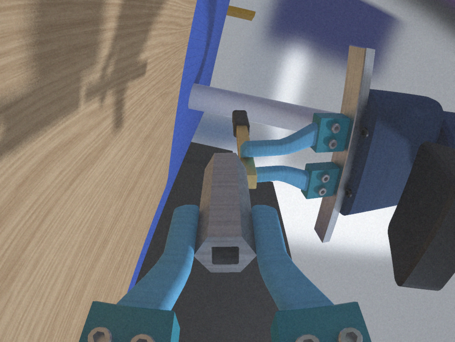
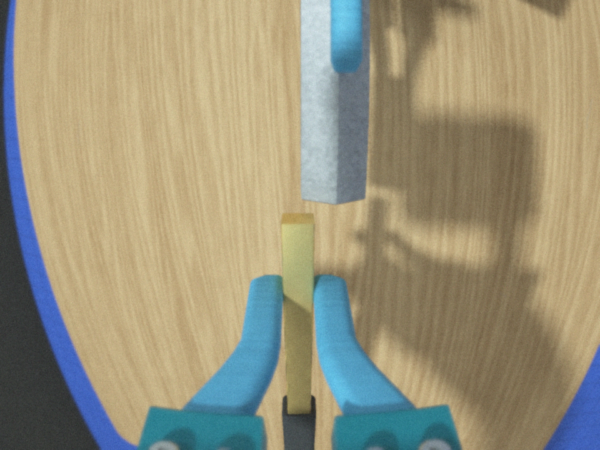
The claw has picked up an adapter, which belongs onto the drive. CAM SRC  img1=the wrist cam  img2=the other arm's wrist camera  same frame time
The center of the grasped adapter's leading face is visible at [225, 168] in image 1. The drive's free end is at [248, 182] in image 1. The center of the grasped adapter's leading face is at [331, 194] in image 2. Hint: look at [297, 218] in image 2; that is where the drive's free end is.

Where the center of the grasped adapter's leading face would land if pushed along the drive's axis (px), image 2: [331, 203]
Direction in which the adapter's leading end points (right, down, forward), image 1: [0.00, -0.51, 0.86]
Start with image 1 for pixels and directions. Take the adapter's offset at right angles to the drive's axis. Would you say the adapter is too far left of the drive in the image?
Yes
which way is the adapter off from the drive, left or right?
left
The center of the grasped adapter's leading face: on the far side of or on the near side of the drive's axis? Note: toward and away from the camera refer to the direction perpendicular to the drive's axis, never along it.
Near side
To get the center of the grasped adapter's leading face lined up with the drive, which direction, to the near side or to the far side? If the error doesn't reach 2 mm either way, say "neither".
Far side
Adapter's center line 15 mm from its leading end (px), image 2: [333, 126]
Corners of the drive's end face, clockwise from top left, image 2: [282, 213], [313, 213], [315, 224], [280, 224]
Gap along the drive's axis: 2 mm
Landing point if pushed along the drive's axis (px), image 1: [225, 165]
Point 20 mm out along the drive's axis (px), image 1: [253, 214]
